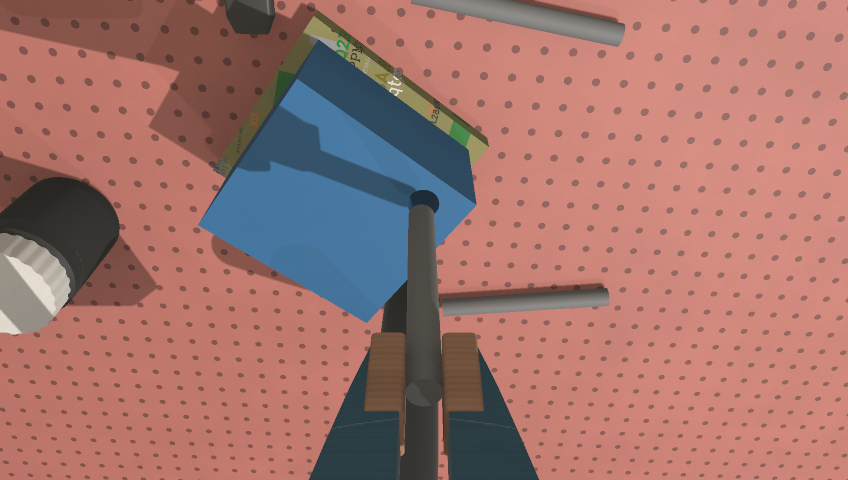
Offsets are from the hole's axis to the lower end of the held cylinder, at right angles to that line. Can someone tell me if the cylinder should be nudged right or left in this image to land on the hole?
It should be nudged right.
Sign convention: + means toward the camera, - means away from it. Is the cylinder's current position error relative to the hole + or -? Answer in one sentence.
The error is +.
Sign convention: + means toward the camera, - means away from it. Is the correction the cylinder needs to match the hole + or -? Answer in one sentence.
The correction is -.
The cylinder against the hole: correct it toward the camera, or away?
away
